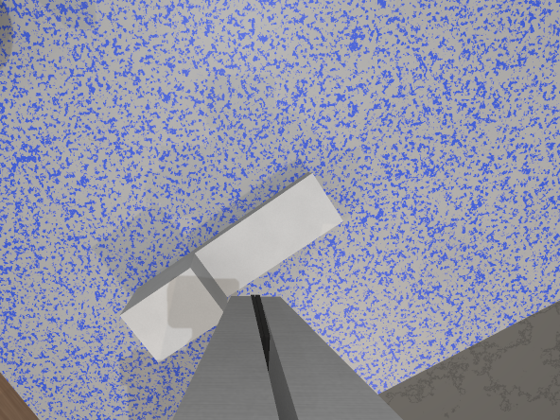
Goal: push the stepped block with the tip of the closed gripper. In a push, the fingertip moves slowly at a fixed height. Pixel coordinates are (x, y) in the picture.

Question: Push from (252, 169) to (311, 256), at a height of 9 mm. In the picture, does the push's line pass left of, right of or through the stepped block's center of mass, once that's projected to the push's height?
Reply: Right of it

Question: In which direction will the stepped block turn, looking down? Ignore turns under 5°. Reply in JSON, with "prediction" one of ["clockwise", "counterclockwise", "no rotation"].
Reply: {"prediction": "clockwise"}
